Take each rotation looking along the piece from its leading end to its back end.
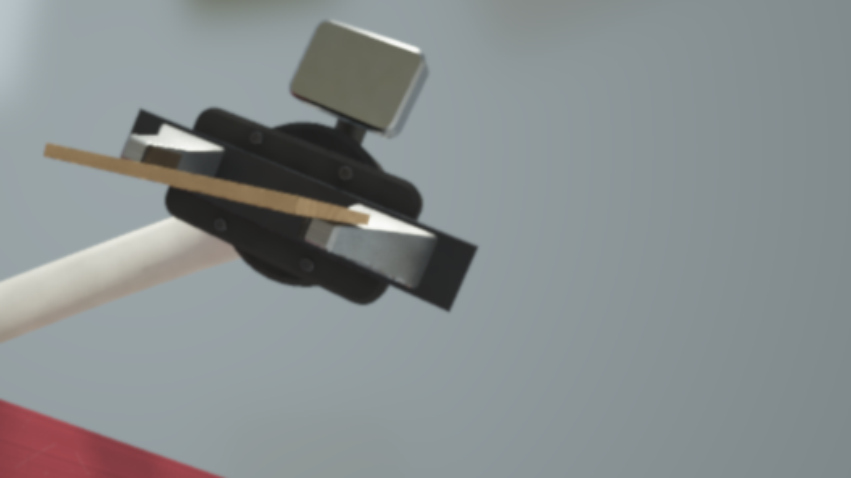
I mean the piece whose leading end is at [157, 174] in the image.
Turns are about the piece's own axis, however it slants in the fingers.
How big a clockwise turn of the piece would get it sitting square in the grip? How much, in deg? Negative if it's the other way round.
11
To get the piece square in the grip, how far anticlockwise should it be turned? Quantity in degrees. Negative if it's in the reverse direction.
-11
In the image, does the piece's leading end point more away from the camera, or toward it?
toward
